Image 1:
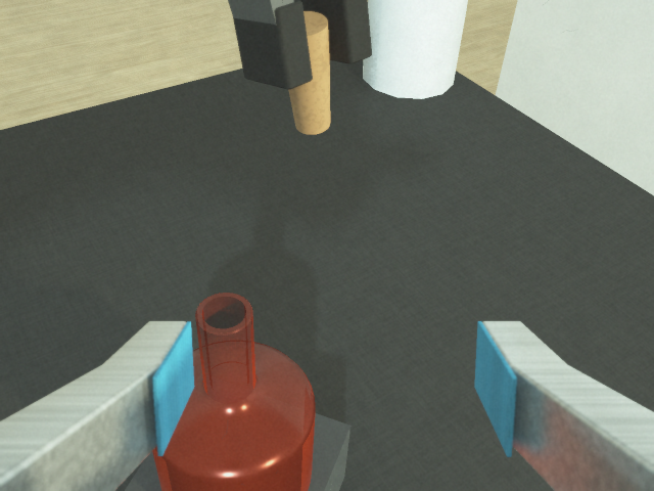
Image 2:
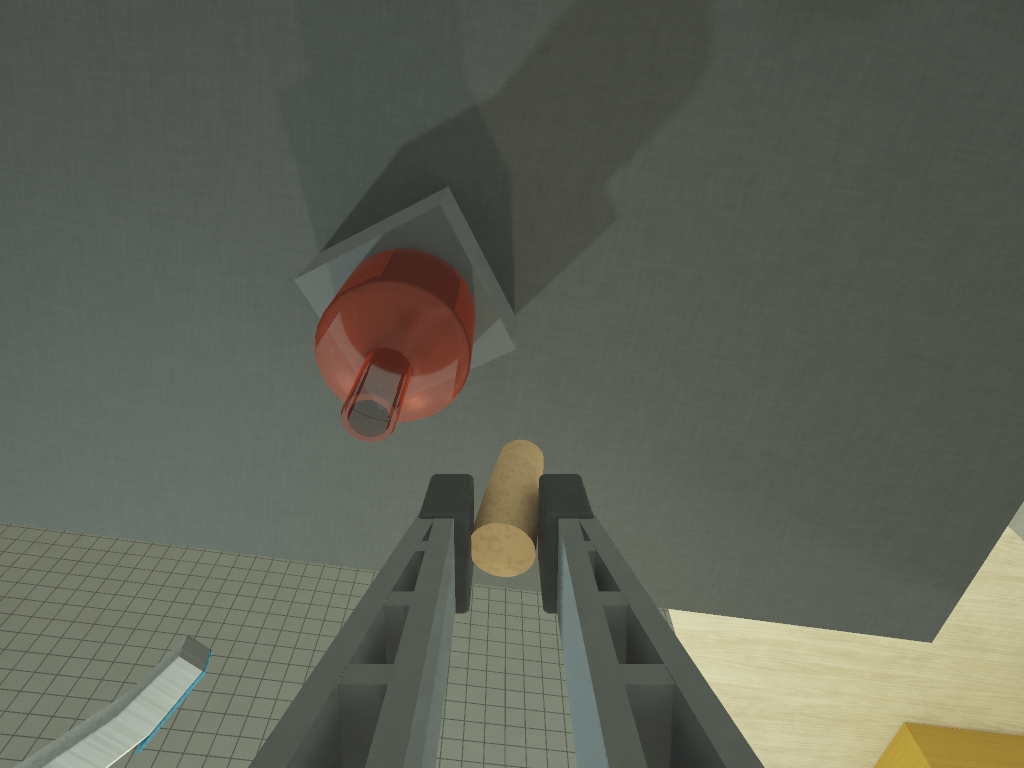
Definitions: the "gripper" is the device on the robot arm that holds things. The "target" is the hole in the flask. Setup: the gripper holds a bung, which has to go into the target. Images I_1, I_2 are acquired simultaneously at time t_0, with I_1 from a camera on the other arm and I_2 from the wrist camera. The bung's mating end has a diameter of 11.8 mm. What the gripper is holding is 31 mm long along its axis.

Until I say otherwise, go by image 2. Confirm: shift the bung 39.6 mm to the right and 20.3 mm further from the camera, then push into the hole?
No. That move goes the wrong way. Swing the bung's tail end 8° to the right, pivoting on its leading end. Shift the bung 39.6 mm to the left and 20.3 mm further from the camera. Then slide it straight in.
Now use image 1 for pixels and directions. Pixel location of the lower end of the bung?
[312, 123]
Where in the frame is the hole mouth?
[224, 312]
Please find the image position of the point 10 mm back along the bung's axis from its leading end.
[310, 94]
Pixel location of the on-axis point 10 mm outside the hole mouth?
[222, 287]
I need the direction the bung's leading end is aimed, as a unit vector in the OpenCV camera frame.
[0.06, 0.68, 0.73]
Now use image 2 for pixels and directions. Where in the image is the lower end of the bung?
[521, 458]
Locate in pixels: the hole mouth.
[368, 418]
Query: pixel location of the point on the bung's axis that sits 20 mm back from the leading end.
[509, 513]
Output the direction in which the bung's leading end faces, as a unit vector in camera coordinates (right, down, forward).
[0.14, -0.43, 0.89]
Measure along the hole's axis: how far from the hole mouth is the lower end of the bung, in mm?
38.8 mm
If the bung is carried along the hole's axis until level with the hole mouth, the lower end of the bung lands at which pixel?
[518, 381]
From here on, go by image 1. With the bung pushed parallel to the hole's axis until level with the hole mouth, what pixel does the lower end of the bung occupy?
[309, 227]
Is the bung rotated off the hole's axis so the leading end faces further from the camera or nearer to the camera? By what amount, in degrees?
5° further
